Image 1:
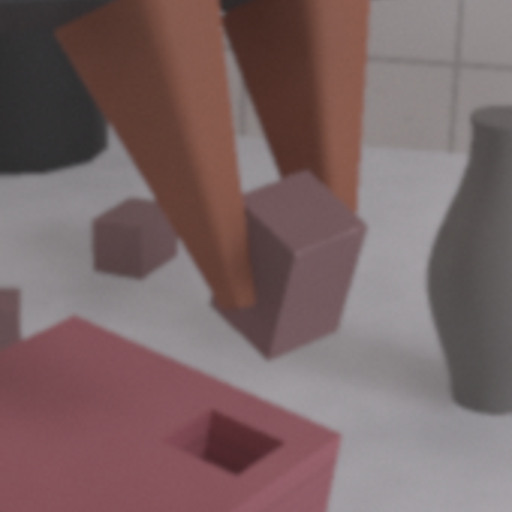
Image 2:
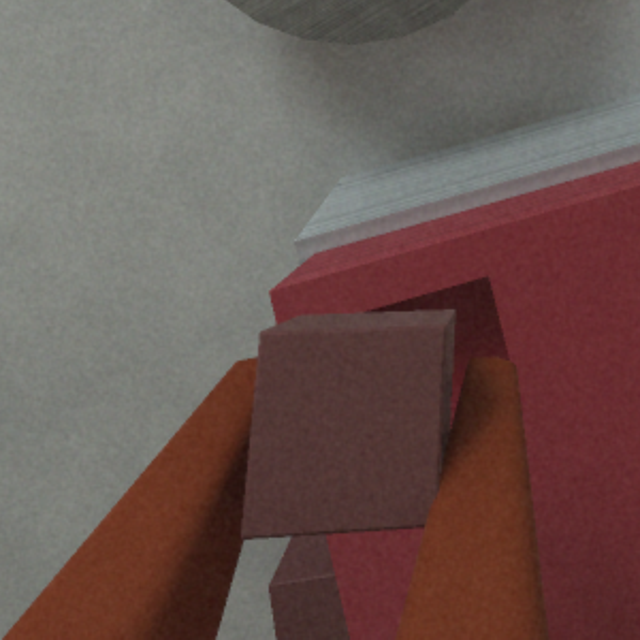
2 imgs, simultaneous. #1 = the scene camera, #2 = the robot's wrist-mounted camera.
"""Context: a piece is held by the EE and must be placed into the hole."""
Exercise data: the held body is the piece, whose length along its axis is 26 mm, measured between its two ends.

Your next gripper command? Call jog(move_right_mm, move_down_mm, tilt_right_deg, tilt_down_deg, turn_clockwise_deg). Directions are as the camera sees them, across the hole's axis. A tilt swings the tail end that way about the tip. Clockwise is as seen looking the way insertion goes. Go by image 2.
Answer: jog(1.6, 6.0, -9, 13, -15)
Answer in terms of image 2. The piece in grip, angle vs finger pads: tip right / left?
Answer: left
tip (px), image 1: (273, 318)
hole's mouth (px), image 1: (223, 441)
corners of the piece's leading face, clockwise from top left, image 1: (209, 305), (279, 276), (337, 332), (267, 363)
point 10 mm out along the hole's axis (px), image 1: (231, 396)
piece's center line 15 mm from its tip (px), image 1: (289, 257)
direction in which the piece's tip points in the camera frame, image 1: [-0.20, 0.68, 0.71]
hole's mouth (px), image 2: (441, 359)
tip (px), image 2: (374, 394)
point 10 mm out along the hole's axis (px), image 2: (425, 386)
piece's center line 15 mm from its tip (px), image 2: (360, 412)
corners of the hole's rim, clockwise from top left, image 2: (361, 312), (488, 275), (521, 405), (393, 443)
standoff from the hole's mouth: 29 mm
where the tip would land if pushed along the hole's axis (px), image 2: (430, 313)
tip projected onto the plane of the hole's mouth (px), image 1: (250, 454)
